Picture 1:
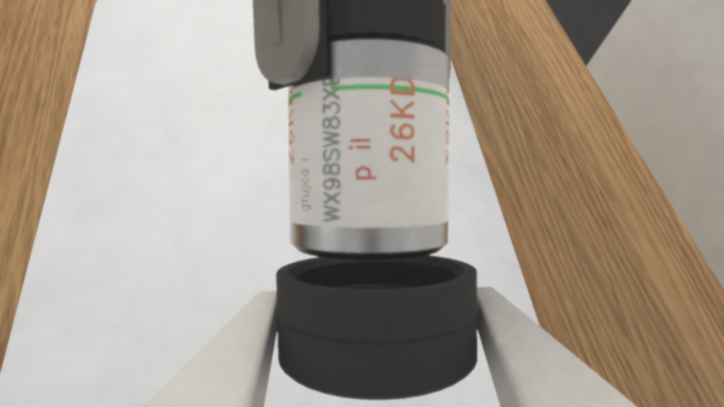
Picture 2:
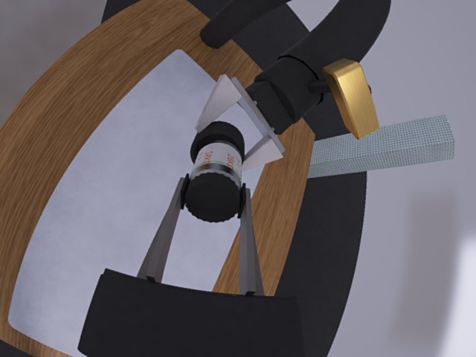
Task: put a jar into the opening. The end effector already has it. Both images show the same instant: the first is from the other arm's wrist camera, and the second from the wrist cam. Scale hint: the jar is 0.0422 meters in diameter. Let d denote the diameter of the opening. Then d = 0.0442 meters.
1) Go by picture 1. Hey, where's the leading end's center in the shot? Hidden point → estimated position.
(368, 247)
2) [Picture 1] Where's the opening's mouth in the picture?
(375, 268)
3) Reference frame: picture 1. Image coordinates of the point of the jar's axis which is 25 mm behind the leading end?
(368, 154)
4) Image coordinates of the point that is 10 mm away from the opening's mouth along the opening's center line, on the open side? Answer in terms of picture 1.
(375, 232)
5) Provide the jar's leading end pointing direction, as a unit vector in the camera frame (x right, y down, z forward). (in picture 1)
[0.00, 1.00, 0.05]
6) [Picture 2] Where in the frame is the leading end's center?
(219, 158)
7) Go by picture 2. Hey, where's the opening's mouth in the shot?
(217, 155)
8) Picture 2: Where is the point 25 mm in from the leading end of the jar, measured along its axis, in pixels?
(216, 174)
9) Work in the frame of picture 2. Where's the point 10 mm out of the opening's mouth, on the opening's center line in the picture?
(216, 160)
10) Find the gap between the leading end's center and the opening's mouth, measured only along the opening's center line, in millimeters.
6.2 mm
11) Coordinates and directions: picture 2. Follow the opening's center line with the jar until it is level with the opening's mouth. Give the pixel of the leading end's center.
(220, 155)
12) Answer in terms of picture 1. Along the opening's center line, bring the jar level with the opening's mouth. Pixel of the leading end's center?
(369, 270)
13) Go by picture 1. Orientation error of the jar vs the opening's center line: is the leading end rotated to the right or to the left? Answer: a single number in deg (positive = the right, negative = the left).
-1
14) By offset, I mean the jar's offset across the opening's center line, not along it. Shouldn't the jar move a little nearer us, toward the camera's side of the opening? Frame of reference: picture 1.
No
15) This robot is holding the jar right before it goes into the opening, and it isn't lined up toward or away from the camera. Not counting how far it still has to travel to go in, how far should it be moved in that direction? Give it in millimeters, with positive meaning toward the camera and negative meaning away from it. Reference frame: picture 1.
-2.6 mm
